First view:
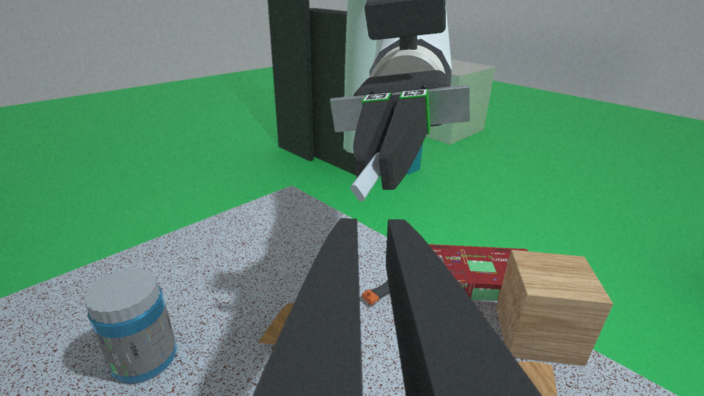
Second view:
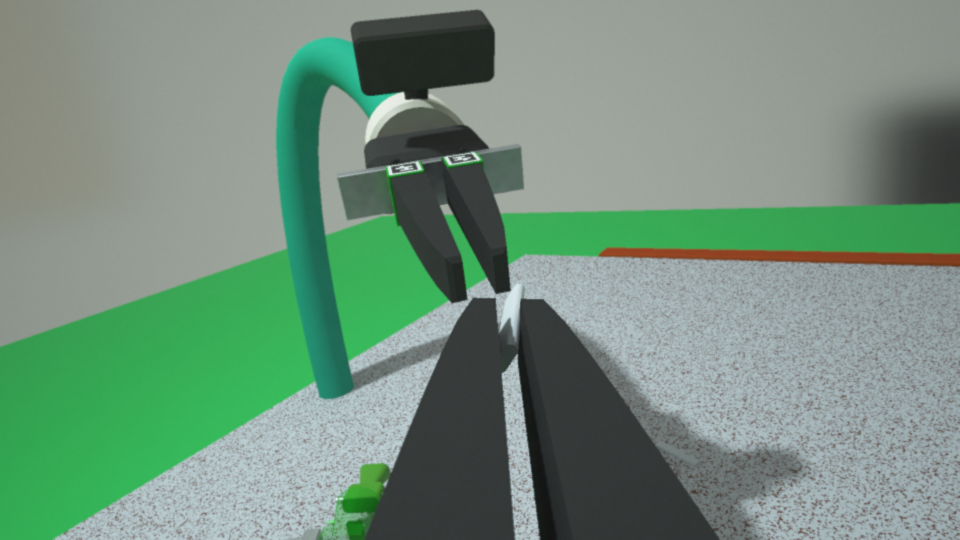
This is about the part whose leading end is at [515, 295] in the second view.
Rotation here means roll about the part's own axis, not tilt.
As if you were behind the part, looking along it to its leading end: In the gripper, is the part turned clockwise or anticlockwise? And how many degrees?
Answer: 28° clockwise
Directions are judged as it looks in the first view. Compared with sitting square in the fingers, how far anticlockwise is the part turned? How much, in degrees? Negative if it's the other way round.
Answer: 28
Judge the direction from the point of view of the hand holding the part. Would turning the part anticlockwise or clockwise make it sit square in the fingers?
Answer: anticlockwise
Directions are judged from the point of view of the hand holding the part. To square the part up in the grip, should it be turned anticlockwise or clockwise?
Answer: anticlockwise
